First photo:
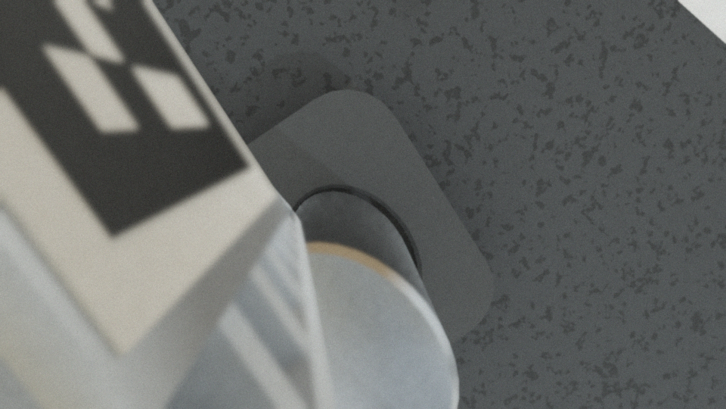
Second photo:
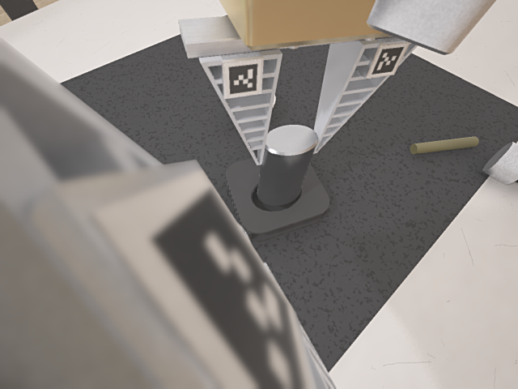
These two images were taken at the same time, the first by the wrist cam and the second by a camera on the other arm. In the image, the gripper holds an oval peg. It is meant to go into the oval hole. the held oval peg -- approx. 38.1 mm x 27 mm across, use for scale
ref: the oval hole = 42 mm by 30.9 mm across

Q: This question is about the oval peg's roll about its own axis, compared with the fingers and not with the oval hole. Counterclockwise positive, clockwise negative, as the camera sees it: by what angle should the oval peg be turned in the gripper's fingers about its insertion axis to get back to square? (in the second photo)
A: -5.7°
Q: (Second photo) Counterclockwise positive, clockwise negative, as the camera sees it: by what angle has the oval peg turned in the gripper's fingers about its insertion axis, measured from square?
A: 5.7°
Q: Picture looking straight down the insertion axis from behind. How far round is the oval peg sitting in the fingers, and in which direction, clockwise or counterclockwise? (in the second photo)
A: 5.7° counterclockwise
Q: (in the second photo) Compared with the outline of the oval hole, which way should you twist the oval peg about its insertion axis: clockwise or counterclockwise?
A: Twist it clockwise.
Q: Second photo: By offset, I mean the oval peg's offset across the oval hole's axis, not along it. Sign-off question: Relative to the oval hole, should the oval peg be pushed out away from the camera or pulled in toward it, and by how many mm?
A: In toward the camera, 0.6 mm
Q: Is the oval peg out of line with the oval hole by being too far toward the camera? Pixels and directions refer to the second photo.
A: No
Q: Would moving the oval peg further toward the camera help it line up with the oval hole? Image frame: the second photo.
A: Yes
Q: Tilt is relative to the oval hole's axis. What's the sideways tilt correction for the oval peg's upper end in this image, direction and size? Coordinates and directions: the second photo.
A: Left, 2.4°
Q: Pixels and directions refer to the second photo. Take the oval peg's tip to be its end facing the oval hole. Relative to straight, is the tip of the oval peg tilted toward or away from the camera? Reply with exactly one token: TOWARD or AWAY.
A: TOWARD
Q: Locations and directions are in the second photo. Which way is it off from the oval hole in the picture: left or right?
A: Right
